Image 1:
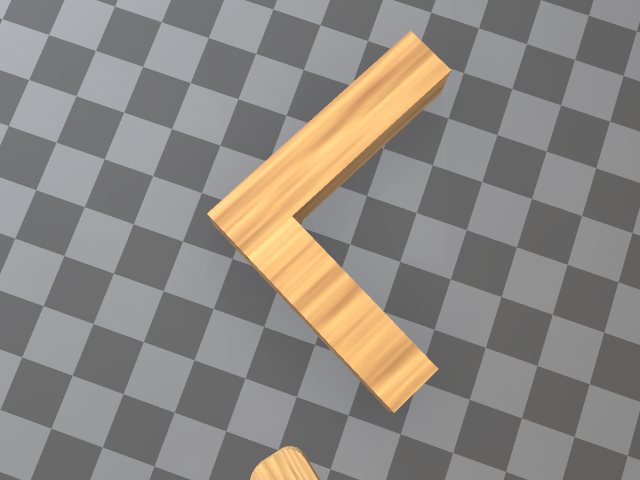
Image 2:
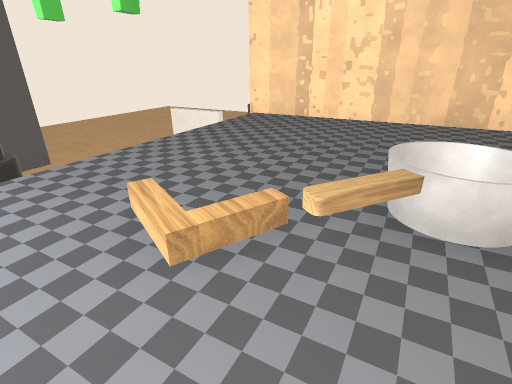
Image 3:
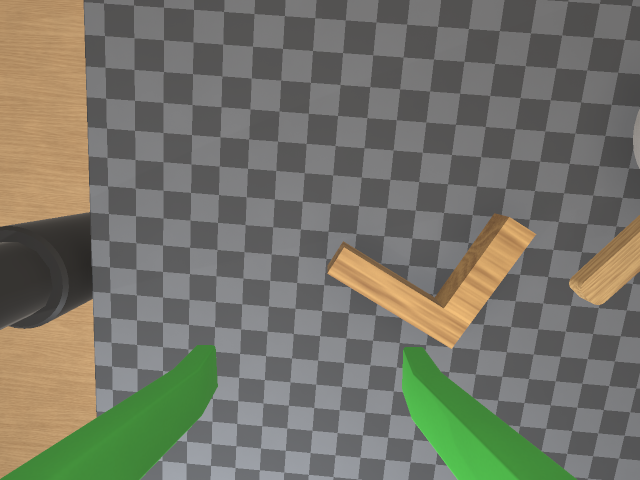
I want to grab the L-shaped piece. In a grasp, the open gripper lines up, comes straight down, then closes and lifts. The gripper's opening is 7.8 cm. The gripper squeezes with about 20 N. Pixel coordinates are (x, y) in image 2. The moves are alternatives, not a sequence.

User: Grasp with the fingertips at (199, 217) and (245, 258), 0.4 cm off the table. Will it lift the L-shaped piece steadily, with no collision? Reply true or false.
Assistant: true

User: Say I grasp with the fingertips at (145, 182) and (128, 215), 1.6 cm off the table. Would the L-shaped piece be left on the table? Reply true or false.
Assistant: true

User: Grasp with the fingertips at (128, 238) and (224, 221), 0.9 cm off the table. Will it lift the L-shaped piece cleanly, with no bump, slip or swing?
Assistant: No.
